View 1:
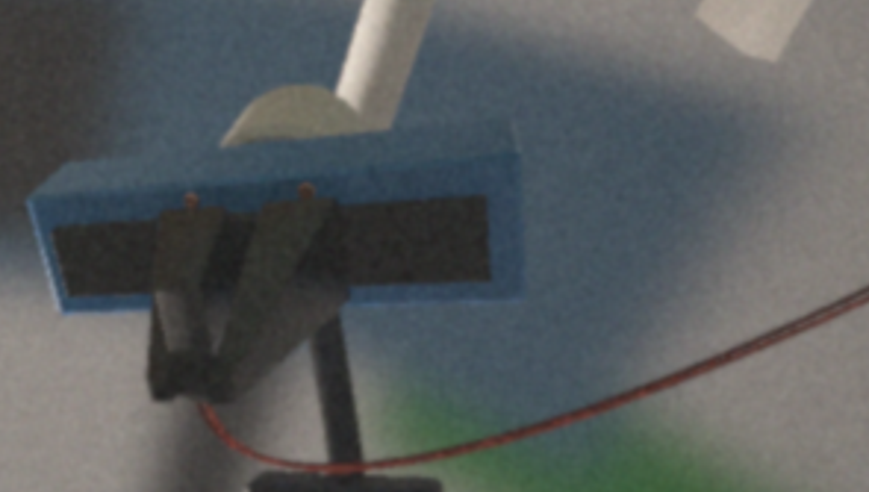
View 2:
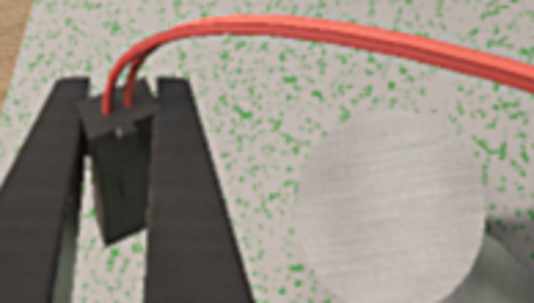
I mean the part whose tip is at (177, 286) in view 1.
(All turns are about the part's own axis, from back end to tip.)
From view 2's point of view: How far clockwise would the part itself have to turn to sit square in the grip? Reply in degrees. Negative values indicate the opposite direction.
24
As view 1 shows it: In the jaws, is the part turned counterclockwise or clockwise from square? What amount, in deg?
24 degrees clockwise
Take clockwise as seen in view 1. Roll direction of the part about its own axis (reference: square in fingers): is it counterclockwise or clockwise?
Clockwise
